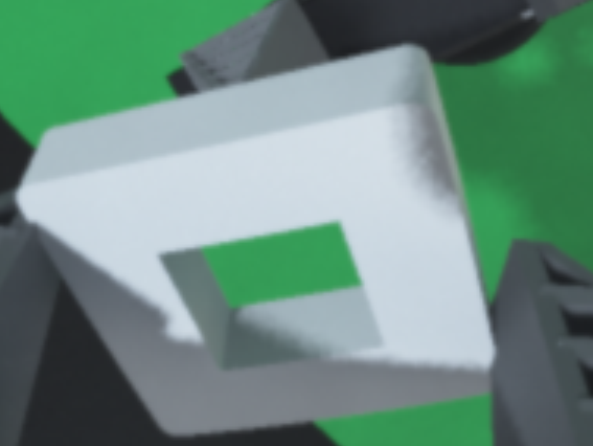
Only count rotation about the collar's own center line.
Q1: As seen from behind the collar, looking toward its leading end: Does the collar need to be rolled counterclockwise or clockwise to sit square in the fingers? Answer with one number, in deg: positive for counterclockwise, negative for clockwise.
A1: -22
